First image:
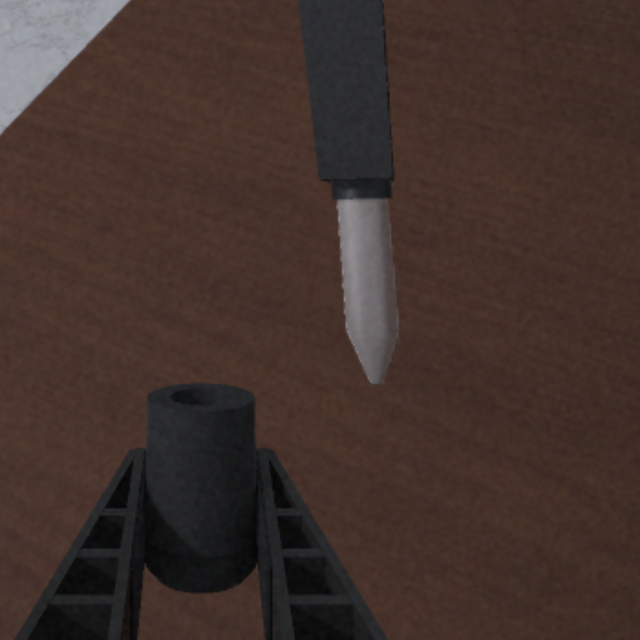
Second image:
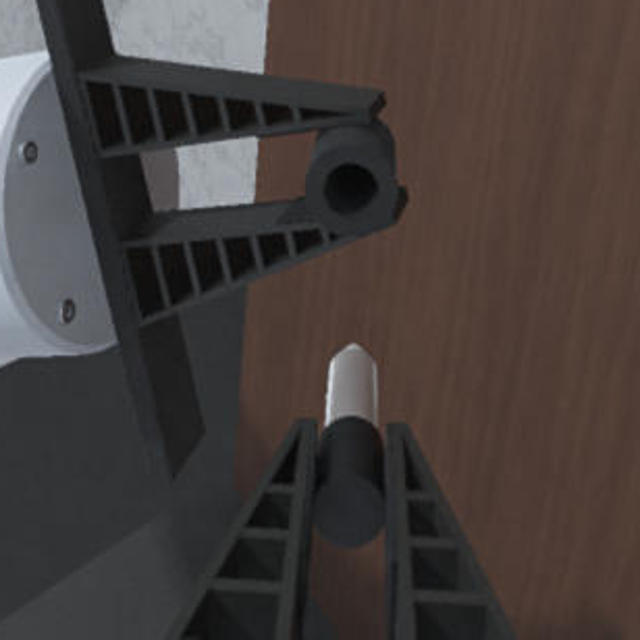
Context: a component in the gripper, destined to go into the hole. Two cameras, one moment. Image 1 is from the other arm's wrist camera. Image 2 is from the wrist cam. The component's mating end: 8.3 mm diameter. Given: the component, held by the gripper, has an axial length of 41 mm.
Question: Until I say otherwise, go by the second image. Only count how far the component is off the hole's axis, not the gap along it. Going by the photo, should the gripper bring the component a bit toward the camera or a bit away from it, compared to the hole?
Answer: A bit toward the camera, 28.0 mm.
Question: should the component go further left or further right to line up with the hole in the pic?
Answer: further left
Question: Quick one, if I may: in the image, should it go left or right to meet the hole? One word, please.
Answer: left
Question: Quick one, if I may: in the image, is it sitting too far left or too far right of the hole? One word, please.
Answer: right
